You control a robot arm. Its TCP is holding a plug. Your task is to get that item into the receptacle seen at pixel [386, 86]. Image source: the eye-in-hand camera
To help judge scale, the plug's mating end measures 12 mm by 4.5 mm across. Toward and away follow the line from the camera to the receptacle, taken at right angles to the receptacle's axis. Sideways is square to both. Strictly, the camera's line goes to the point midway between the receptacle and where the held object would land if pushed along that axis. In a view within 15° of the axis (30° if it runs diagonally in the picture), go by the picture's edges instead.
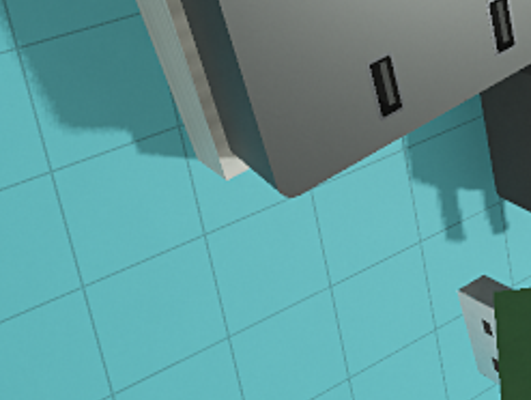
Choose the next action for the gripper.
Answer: Swing the plug's tail end 6.6 degrees down in the image and 10.8 degrees farther from the camera, pivoting on its tip. Turn it 4.6 degrees counterclockwise, as seen from its tail end. Shift the plug 21.5 mm up in the image and 21.3 mm farther from the camera. Then slide it straight in.
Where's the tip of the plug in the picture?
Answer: [481, 323]
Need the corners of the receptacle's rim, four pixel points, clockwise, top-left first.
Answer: [369, 64], [389, 54], [402, 107], [382, 118]
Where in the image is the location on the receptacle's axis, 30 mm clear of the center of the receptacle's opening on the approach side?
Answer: [480, 141]
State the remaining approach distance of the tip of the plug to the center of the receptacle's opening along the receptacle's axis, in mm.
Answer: 69.2 mm
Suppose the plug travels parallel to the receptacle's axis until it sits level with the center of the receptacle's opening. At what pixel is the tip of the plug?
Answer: [240, 131]
